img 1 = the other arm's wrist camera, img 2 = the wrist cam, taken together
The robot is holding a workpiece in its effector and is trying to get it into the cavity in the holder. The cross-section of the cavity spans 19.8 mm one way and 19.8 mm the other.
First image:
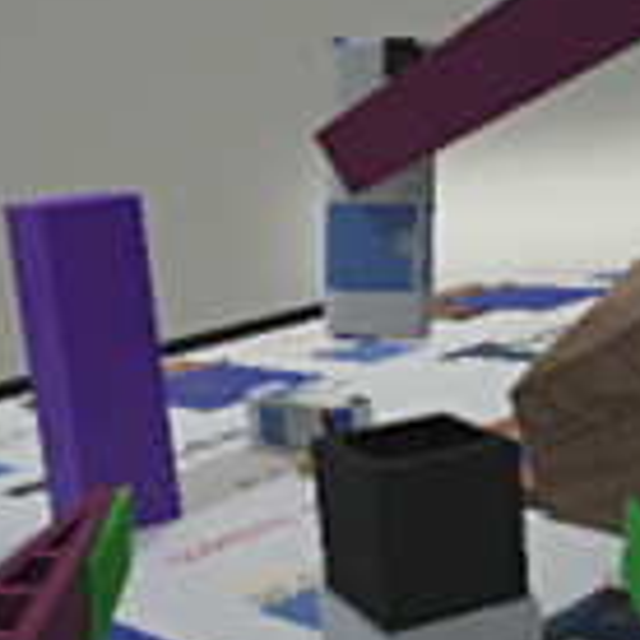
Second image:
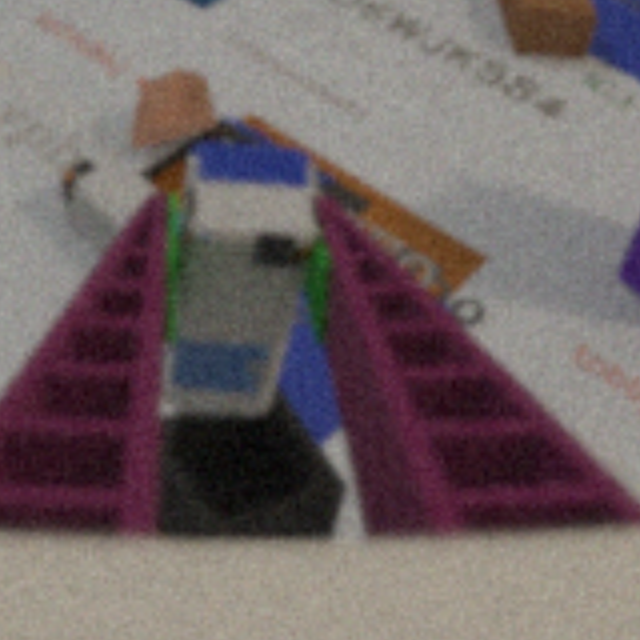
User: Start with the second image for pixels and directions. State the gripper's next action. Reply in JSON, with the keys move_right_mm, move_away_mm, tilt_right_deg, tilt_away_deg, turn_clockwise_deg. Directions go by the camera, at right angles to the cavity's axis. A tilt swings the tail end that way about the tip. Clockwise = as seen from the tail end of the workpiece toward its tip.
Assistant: {"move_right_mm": 5.5, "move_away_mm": -2.5, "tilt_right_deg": -3, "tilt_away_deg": 5, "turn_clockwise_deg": -27}
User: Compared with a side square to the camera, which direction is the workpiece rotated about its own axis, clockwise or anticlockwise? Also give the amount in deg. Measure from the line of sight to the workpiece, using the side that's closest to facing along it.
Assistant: 9.5° anticlockwise
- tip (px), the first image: [379, 333]
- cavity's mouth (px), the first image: [411, 438]
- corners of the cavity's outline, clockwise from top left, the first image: [328, 437], [438, 415], [498, 439], [379, 464]
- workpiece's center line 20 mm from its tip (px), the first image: [381, 198]
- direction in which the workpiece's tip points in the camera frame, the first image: [-0.01, 0.98, 0.20]
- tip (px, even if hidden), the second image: [216, 371]
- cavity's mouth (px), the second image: [242, 455]
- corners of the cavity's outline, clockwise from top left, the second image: [159, 430], [267, 389], [327, 479], [215, 526]
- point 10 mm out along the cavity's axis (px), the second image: [248, 419]
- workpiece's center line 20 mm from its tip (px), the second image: [232, 293]
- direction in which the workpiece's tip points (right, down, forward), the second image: [-0.09, 0.69, 0.72]
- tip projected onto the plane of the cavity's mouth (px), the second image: [209, 438]
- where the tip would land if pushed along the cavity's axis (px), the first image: [390, 448]
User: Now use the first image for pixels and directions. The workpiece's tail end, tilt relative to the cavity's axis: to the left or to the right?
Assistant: right
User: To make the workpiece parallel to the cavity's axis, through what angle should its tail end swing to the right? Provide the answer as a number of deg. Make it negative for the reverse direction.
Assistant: -5.9
